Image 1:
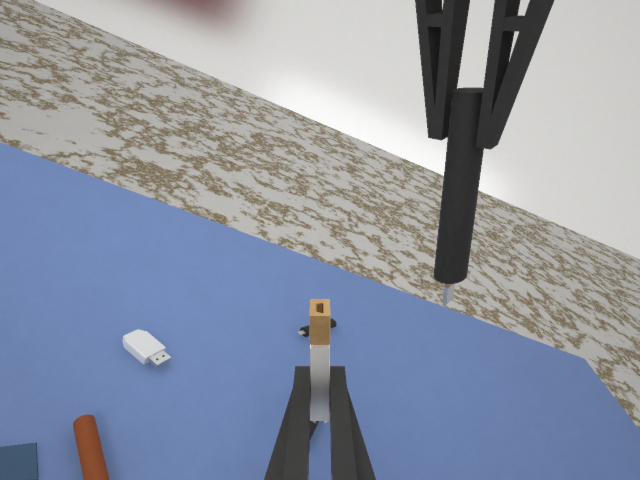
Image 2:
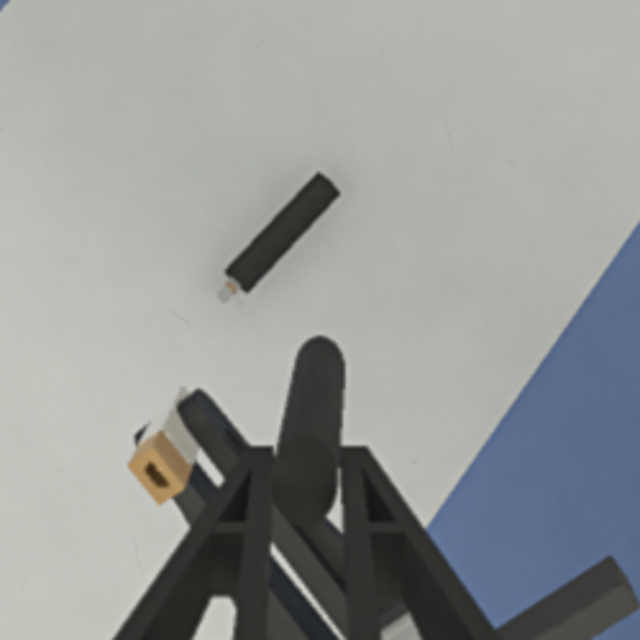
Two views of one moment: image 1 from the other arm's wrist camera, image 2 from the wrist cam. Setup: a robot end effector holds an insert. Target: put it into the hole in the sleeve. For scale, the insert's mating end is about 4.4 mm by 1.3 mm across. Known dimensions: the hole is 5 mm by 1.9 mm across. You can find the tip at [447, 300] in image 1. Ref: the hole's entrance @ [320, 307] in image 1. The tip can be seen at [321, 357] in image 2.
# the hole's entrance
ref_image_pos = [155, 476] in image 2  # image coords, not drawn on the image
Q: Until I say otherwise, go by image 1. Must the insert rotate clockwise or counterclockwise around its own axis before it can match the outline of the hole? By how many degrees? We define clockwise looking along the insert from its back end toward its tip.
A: counterclockwise, 37 degrees
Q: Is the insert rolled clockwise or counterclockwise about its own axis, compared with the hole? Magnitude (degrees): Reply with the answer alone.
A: clockwise, 37 degrees
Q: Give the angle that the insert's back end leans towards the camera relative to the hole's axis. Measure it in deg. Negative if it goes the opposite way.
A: 0
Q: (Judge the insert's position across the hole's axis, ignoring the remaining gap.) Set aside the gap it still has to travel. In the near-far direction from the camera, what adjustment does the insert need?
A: Move it nearer the camera.
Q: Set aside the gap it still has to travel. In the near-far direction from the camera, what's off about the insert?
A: It's too far from the camera.
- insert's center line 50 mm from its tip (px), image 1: [470, 102]
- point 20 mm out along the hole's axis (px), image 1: [320, 236]
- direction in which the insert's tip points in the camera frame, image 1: [0.00, 0.92, 0.40]
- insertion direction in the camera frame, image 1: [0.00, 0.92, 0.40]
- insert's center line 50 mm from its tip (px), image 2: [305, 473]
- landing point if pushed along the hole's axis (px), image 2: [322, 355]
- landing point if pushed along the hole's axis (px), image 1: [446, 306]
